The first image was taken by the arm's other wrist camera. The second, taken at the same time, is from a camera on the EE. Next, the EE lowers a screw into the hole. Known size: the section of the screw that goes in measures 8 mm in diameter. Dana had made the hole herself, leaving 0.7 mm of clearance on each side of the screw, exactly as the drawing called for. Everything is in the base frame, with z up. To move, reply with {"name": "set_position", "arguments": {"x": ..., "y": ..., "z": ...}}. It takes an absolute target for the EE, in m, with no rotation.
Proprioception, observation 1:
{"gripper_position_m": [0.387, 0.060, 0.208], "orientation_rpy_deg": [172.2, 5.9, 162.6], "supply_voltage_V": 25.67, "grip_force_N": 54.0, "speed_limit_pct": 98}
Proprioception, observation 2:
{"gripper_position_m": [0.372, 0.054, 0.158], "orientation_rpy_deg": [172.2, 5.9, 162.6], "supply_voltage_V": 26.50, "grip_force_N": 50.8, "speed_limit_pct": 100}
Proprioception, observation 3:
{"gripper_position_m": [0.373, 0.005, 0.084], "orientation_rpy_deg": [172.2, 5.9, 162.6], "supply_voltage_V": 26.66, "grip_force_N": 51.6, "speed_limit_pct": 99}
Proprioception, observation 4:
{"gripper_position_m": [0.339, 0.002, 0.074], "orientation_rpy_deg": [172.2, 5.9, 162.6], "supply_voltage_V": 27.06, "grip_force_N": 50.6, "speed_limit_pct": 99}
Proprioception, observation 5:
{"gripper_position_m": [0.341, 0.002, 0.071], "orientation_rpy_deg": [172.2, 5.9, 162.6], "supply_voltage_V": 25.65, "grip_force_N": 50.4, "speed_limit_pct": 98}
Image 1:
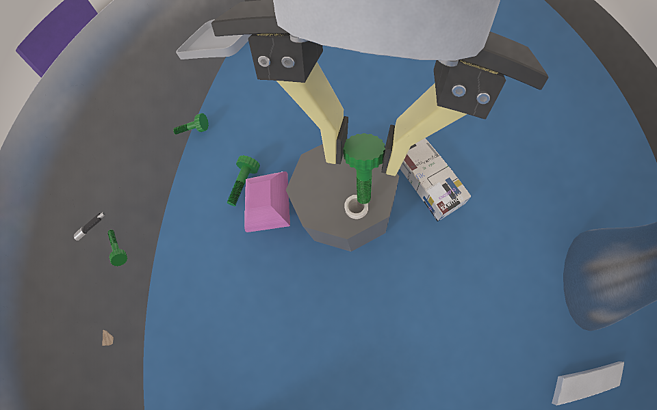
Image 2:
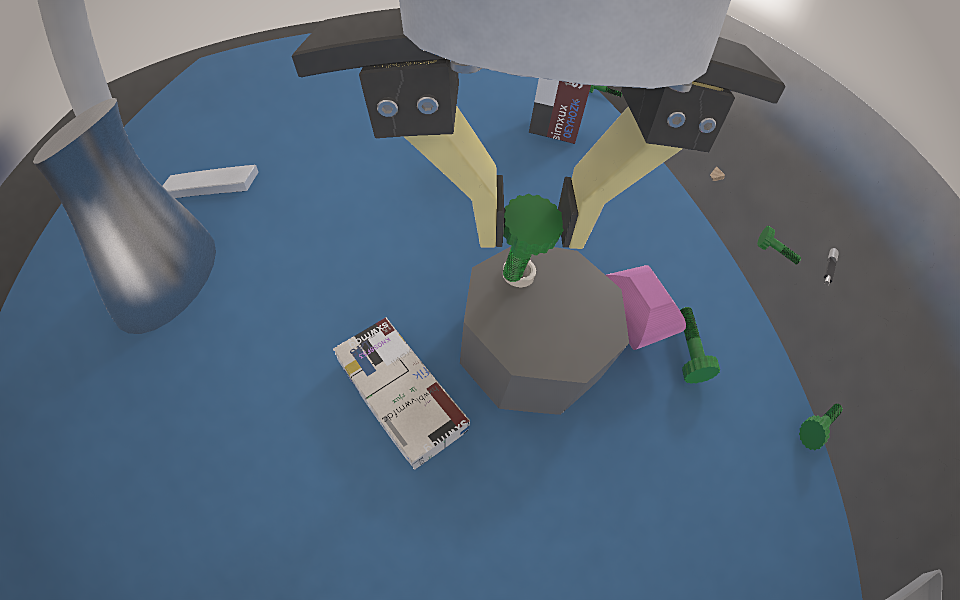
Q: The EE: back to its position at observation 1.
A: {"name": "set_position", "arguments": {"x": 0.387, "y": 0.060, "z": 0.208}}
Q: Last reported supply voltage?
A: 25.65 V
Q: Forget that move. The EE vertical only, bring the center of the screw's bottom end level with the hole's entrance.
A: {"name": "set_position", "arguments": {"x": 0.341, "y": 0.002, "z": 0.070}}
